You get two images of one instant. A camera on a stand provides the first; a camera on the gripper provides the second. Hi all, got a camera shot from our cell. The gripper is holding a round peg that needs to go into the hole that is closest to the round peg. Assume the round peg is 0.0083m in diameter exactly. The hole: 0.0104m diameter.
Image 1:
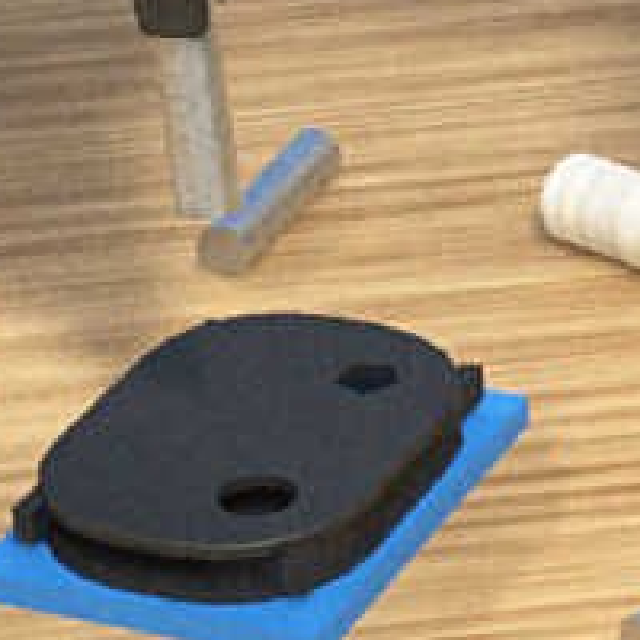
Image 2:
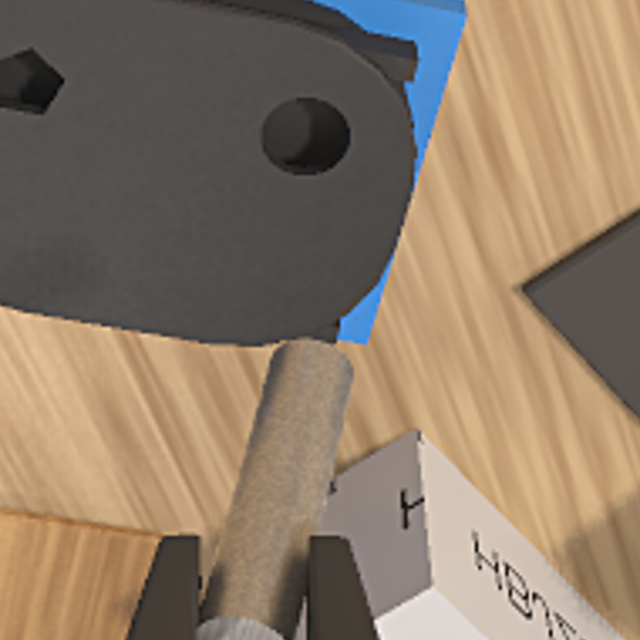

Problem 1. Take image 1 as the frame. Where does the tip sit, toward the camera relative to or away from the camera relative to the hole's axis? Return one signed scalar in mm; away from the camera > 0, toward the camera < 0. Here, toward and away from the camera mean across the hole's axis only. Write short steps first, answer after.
Image 1: tip at [210, 211], hole at [256, 495]
Image 2: tip at [311, 370], hole at [305, 137]
Let g be the gap along the axis, d the offset away from image 1's camera, and s the offset to the right in image 1
s ≈ -2.7 mm
In image 1 it looks 35.1 mm out along the axis: 0.87 g + 0.5 d = 35.1
In image 2 it looks 0.1 mm across the axis (right is positive): -0.96 d - 0.27 s = 0.1
Solving: g = 40.0 mm, d = 0.7 mm
Final answer: 0.7

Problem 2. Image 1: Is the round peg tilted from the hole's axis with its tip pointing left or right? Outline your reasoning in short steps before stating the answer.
Tip at [210, 211]
20 mm back along its center line: [188, 53]
If it were straight, that would be at [197, 63]
The difference has a component of 8.5 px left
At about 8.31 px/mm, that's 8.5 / 8.31 = 1.0 mm
Its back end leans asin(1.0 / 20) = 3° that way, so its tip points right
Final answer: right

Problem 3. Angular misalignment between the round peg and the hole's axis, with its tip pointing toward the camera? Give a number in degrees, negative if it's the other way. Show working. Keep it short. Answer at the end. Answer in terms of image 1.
If it were straight, the round peg would be seen about 63° from end-on
It's seen about 76° from end-on
Its back end leans 76 - 63 = 13° away from the camera, so its tip points toward the camera
Final answer: 13

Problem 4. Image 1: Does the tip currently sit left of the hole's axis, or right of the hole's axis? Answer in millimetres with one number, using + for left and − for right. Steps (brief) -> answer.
Tip at [210, 211], hole at [256, 495]
Gap along the axis ≈ 40.1 mm
Pushed straight in, it lands at [234, 494]
Its miss has a component of 21.7 px left
Scale that way ≈ 7.96 px/mm
Offset = 21.7 / 7.96 = 2.7 mm
Final answer: 2.7
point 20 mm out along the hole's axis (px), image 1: [245, 356]
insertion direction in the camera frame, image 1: [0.03, 0.89, 0.45]
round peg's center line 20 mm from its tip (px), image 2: [272, 528]
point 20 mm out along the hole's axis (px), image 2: [307, 232]
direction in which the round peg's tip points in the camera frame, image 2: [0.15, -0.58, 0.80]
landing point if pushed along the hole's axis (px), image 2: [306, 158]

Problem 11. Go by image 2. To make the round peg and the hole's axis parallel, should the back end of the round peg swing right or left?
right

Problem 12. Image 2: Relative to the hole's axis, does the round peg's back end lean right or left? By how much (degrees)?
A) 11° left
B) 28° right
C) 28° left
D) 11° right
A
